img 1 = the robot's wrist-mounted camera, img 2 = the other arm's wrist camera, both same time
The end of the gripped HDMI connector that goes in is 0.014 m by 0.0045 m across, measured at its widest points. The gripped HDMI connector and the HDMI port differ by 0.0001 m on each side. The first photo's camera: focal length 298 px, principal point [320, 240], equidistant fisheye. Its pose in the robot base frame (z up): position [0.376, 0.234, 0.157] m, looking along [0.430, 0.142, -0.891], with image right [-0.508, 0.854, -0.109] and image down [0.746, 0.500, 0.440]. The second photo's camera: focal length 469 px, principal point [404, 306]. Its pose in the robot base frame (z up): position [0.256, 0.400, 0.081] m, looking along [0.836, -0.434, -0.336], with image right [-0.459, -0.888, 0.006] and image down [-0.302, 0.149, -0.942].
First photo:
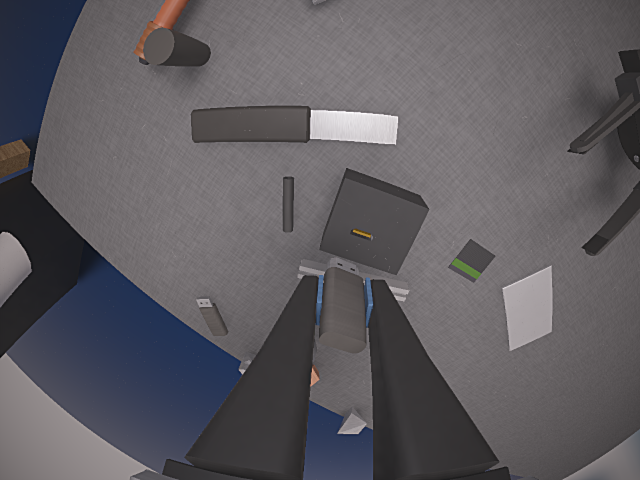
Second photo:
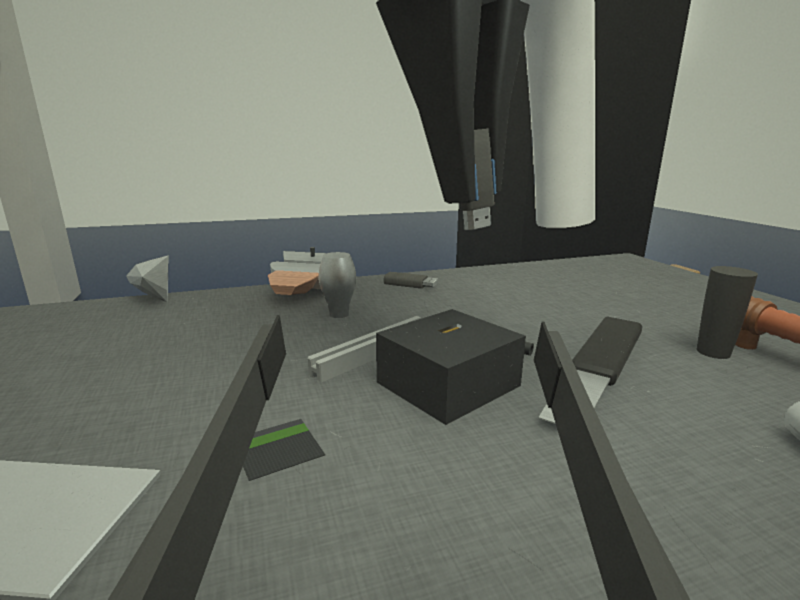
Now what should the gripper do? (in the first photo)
Swing the gripped HDMI connector's rear end 8 deg nearer to the camera, pivoting on its tip. Roll it 8 deg anticlockwise, as seen from its rear end. Move the gripped HDMI connector 9 mm to the right and 8 mm further from the camera. Then slide it straight in.

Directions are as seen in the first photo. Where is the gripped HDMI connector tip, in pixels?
[344, 264]

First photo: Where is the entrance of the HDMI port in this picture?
[362, 234]

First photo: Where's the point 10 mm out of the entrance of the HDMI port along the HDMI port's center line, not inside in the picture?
[362, 241]

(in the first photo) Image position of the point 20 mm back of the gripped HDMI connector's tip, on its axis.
[343, 296]

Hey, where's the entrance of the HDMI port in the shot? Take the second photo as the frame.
[450, 328]

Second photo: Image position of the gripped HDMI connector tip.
[479, 227]

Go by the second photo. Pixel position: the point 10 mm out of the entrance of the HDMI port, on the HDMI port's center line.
[451, 309]

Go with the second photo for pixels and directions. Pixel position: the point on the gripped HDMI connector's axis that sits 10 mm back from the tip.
[477, 205]

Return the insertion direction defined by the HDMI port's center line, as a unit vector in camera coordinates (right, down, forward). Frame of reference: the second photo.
[-0.01, 0.94, 0.34]

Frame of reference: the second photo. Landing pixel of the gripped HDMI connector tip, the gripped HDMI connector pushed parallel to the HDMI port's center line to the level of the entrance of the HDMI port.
[473, 325]

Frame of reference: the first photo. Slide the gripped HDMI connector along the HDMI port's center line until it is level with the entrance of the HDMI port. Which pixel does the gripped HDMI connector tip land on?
[347, 221]
